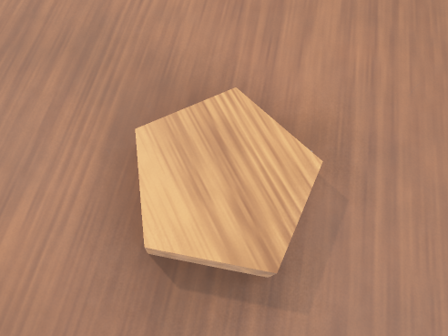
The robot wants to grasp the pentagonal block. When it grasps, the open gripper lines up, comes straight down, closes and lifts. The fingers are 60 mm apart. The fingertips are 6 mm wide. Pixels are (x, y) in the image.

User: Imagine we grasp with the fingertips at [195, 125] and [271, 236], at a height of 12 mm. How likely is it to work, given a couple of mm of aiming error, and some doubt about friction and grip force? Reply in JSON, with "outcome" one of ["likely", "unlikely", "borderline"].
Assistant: {"outcome": "unlikely"}
